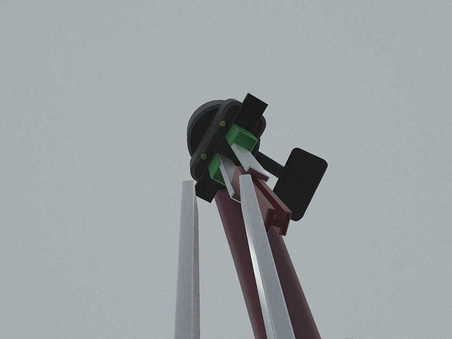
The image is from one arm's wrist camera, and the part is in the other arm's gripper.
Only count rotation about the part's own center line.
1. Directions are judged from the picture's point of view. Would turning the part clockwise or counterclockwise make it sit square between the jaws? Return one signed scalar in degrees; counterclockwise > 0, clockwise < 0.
-17
